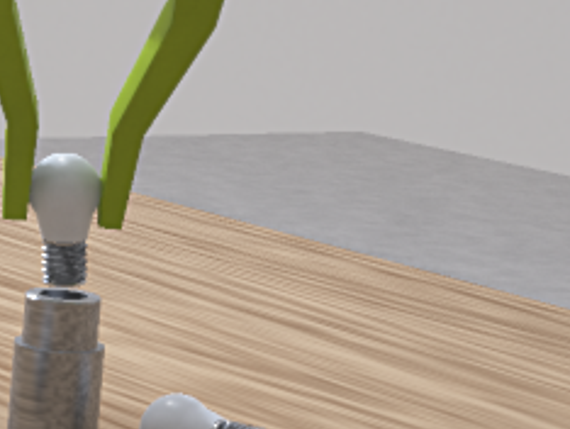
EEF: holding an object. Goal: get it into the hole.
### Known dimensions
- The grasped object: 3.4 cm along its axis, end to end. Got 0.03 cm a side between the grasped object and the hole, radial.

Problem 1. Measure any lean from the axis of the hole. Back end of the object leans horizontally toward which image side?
Left
